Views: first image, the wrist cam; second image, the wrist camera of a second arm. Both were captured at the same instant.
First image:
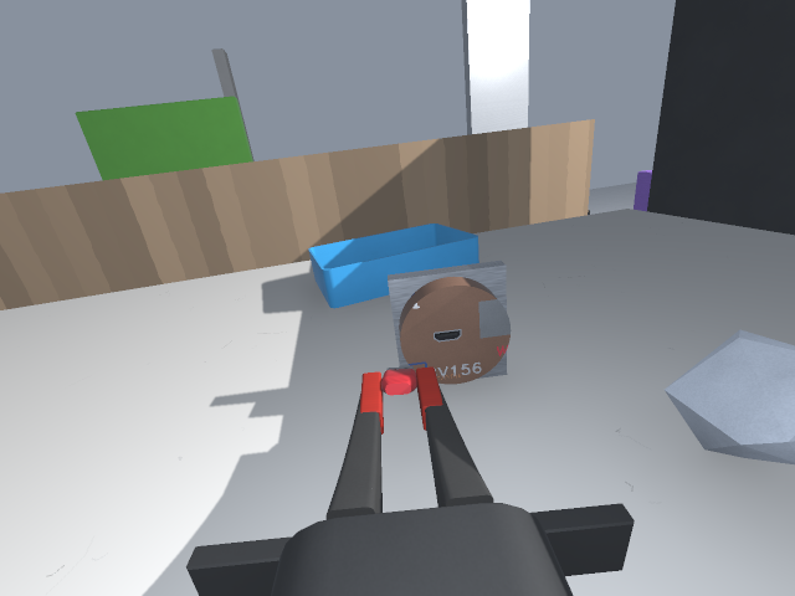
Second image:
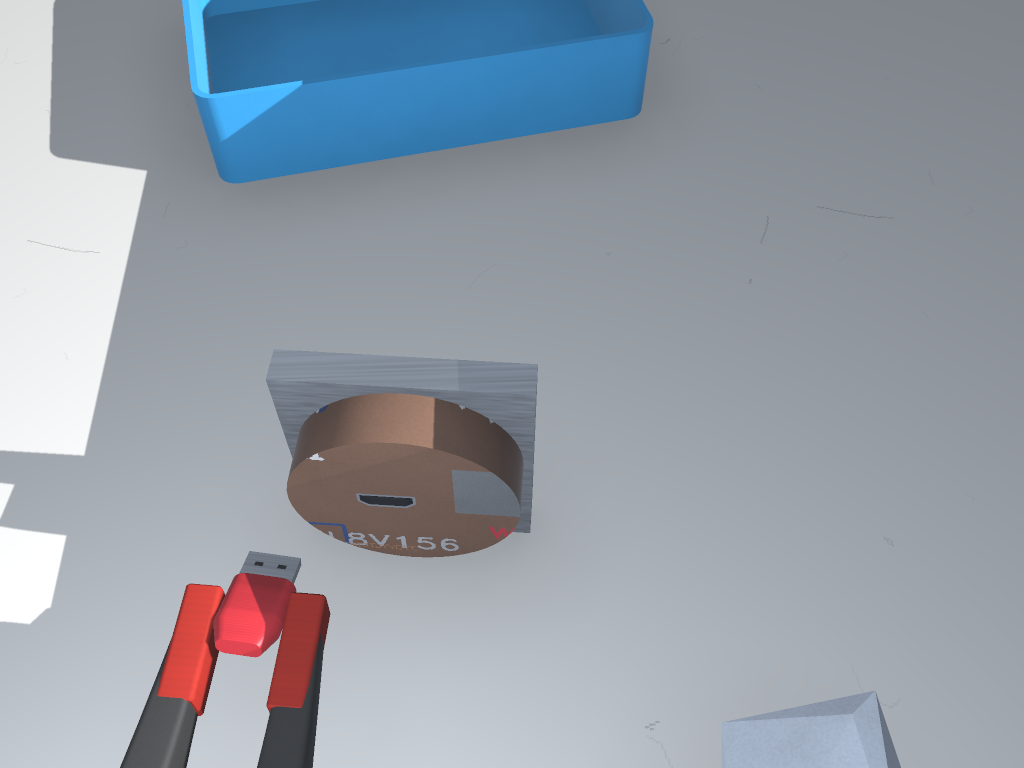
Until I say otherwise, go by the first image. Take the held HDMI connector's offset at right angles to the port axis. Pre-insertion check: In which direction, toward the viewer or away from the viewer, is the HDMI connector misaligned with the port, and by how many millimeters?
Away from the viewer, 6.3 mm

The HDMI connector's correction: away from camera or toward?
Toward the camera.

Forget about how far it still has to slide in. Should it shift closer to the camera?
Yes

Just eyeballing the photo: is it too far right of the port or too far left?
It's too far left.

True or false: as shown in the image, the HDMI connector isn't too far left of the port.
False

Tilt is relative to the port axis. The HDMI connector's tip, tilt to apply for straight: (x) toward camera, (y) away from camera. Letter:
x

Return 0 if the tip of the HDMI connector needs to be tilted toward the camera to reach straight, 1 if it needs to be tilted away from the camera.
0

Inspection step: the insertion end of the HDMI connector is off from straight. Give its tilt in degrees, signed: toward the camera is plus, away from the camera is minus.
-19°
